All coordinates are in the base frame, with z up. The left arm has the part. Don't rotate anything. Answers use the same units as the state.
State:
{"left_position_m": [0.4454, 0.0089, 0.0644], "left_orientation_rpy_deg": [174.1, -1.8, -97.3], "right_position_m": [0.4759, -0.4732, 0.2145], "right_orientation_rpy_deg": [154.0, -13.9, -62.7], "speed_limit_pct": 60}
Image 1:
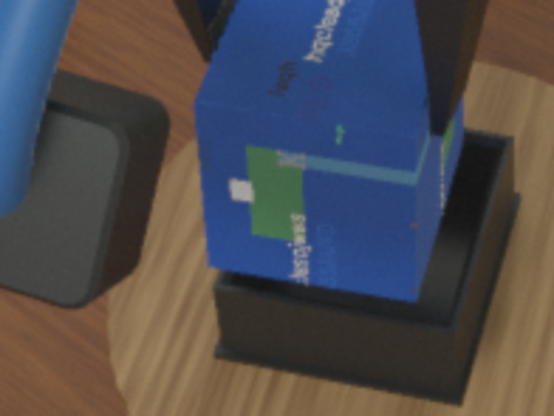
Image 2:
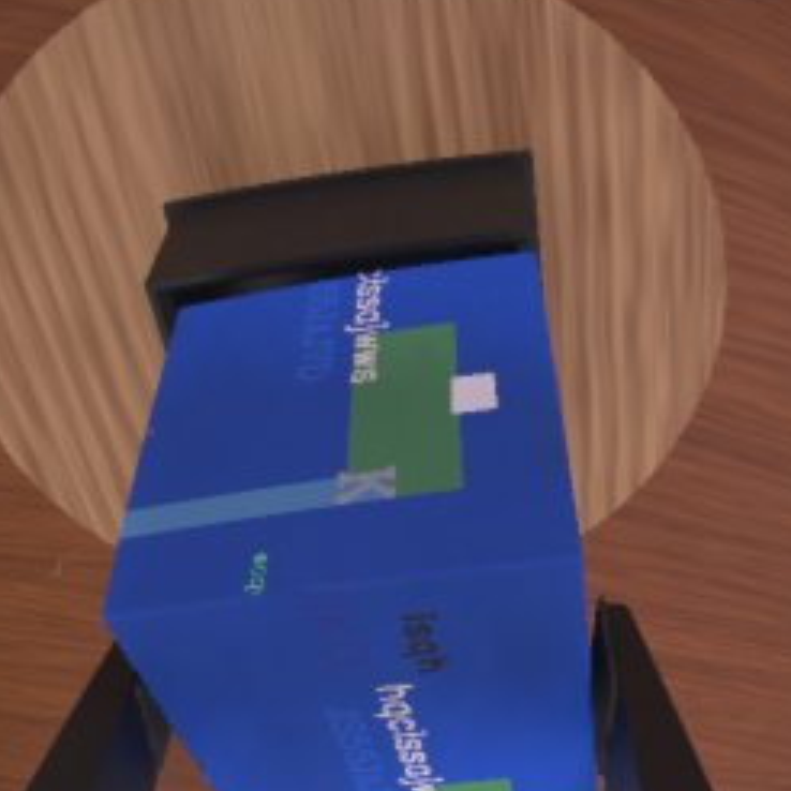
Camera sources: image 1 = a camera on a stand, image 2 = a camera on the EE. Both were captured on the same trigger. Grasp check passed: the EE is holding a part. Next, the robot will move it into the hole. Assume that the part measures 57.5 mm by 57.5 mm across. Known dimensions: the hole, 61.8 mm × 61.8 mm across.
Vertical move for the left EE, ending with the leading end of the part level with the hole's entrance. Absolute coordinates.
[0.4454, 0.0089, 0.0520]

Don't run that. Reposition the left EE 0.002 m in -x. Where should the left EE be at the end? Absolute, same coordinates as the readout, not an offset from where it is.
[0.4434, 0.0089, 0.0644]

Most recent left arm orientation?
[174.1, -1.8, -97.3]
